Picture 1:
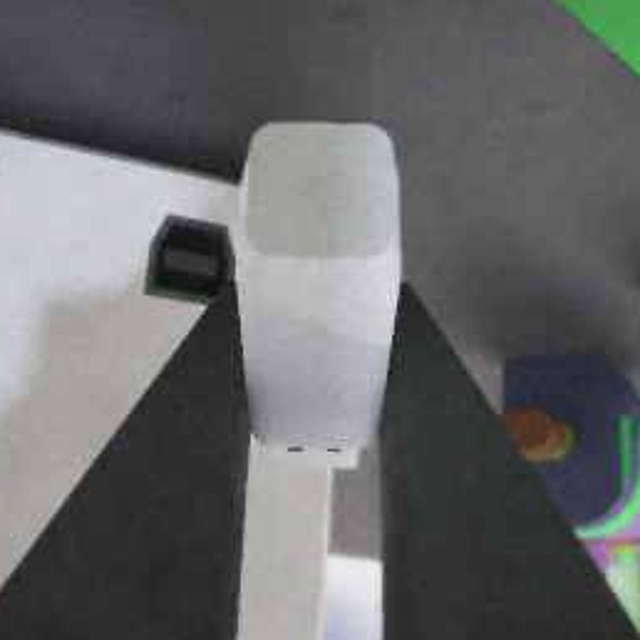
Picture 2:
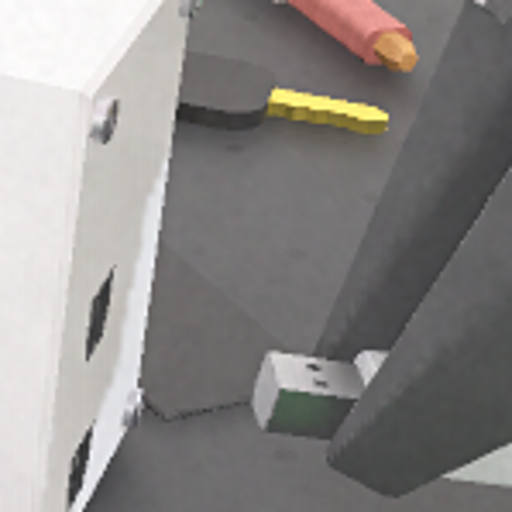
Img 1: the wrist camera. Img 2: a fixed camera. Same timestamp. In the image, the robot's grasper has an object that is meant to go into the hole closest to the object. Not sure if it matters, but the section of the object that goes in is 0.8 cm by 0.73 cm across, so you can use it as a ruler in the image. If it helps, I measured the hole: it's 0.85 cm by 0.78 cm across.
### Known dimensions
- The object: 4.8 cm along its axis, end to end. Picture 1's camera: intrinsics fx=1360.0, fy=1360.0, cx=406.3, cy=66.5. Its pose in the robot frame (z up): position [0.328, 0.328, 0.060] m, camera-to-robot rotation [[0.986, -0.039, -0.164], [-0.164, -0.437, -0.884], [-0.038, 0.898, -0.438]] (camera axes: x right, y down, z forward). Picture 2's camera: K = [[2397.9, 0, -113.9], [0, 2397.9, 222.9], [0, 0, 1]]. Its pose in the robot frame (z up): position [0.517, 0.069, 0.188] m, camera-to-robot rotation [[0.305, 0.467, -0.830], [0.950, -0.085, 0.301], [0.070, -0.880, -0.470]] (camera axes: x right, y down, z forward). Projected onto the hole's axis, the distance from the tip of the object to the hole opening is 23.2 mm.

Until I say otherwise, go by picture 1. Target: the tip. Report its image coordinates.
(314, 430)

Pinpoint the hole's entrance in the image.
(169, 470)

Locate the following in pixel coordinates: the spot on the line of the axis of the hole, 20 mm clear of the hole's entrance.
(241, 443)

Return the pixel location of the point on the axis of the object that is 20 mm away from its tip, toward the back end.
(316, 349)

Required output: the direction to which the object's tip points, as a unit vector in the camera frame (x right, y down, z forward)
[-0.06, 0.56, 0.83]

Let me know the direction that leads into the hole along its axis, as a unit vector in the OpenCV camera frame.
[-0.48, 0.37, 0.80]

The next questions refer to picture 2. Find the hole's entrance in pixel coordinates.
(98, 316)

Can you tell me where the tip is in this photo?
(264, 393)

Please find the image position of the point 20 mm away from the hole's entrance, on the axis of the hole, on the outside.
(252, 354)

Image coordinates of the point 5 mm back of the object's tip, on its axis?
(303, 399)

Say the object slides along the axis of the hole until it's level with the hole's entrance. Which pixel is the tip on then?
(83, 348)

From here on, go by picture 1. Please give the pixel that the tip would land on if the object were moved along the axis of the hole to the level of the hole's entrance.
(224, 463)

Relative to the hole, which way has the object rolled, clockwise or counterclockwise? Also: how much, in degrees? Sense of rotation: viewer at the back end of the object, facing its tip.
1 degree counterclockwise

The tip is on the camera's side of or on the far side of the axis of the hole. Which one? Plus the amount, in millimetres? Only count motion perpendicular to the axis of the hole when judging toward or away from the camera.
6 mm to the far side

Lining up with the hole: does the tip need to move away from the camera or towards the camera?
towards

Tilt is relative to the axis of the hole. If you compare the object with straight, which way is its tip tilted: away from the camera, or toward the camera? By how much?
Away from the camera, 20 degrees

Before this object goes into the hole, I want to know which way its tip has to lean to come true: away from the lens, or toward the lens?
Toward the lens

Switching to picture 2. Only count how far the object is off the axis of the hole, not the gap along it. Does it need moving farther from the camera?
Yes.

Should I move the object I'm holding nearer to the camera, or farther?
I should move it farther.
